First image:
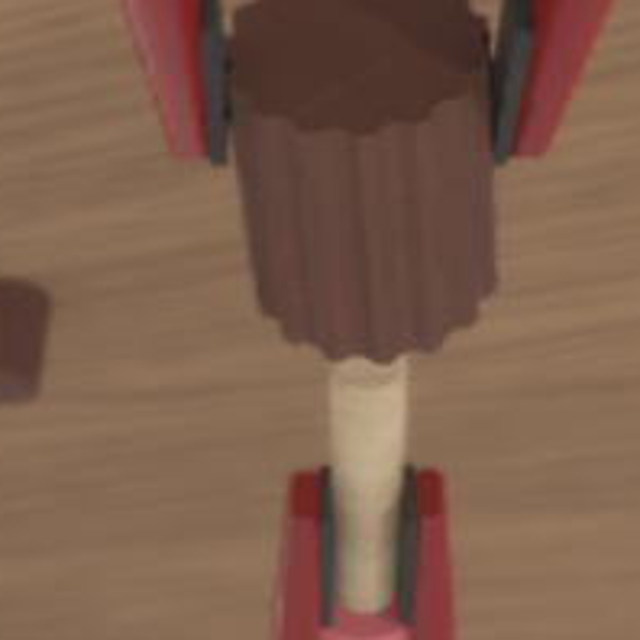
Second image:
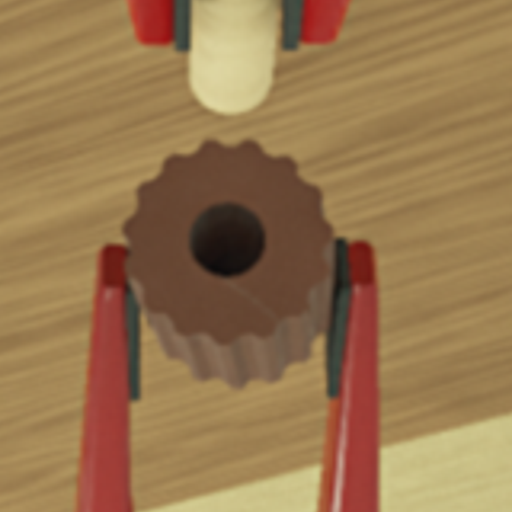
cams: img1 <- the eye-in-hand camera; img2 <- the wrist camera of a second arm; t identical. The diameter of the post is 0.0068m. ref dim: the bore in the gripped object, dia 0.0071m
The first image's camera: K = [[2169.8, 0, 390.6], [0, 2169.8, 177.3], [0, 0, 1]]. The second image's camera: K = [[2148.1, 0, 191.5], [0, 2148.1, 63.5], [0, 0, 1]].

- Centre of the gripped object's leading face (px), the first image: (374, 271)
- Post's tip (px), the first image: (369, 363)
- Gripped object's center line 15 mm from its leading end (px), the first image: (362, 132)
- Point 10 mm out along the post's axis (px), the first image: (370, 295)
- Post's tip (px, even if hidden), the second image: (230, 78)
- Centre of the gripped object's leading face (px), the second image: (227, 239)
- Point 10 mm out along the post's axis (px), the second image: (228, 125)
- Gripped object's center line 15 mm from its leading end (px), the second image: (235, 275)
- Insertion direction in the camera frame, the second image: [0.00, -0.41, -0.91]
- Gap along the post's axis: 21.9 mm
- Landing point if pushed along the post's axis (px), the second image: (231, 148)
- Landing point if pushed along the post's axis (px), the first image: (371, 423)
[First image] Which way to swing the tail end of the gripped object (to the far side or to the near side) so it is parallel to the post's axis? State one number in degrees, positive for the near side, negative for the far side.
6
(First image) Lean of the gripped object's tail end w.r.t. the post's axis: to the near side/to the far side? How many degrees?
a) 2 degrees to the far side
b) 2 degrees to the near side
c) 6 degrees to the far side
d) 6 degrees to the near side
c
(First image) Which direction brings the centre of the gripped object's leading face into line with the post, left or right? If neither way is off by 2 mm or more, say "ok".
ok
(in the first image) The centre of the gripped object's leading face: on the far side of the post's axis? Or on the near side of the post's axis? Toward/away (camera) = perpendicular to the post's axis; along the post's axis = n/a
Near side
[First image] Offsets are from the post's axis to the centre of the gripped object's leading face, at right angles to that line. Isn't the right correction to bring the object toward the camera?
No
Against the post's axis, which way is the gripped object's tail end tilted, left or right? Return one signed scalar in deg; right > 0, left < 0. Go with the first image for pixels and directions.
-4
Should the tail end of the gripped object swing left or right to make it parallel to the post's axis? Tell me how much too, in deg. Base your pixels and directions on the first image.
4 degrees right
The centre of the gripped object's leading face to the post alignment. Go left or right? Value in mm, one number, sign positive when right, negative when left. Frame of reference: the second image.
-0.4
